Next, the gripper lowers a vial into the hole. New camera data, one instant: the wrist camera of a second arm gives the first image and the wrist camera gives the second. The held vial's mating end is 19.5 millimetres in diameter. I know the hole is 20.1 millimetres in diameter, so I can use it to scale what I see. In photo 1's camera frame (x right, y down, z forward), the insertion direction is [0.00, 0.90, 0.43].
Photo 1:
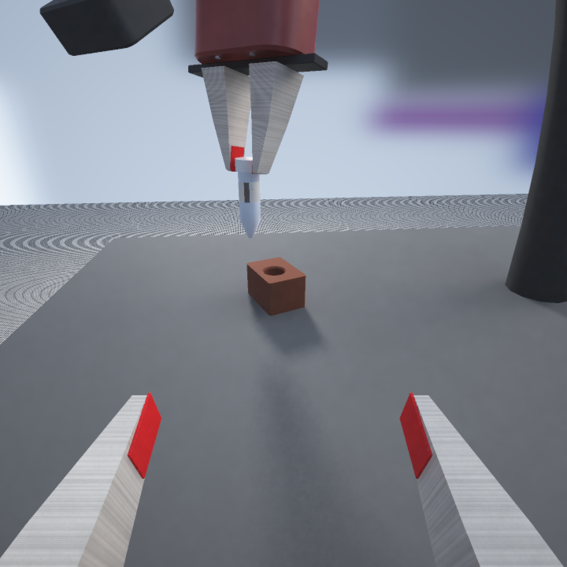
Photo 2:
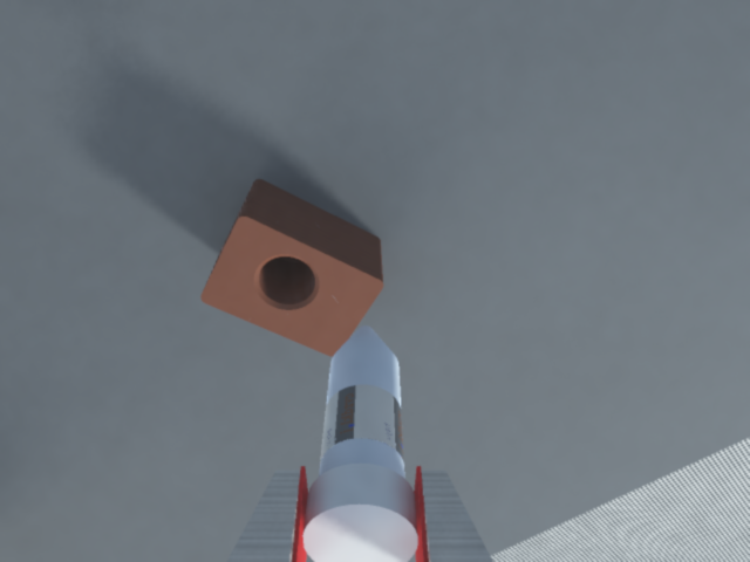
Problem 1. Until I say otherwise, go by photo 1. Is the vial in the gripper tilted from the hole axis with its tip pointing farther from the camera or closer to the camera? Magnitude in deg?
farther, 1°
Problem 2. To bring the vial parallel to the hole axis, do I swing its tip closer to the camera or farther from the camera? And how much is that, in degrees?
closer, 1°
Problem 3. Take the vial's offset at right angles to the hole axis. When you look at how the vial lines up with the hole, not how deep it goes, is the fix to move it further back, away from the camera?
No
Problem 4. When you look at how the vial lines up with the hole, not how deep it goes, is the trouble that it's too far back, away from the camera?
Yes
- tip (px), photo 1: (250, 237)
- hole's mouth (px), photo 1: (274, 270)
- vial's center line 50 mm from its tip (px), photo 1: (249, 184)
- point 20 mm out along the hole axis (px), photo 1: (274, 251)
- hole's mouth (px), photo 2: (286, 283)
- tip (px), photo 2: (365, 331)
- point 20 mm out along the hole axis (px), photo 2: (279, 315)
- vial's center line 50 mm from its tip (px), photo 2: (362, 456)
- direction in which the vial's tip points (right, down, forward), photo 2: [0.01, -0.52, 0.85]
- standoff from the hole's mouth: 29 mm
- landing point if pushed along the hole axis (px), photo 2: (365, 283)
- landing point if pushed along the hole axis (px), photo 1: (251, 264)
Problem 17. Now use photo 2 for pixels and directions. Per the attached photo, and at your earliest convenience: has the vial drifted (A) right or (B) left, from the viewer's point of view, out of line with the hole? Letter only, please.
A
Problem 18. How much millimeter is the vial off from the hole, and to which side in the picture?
27 mm to the right
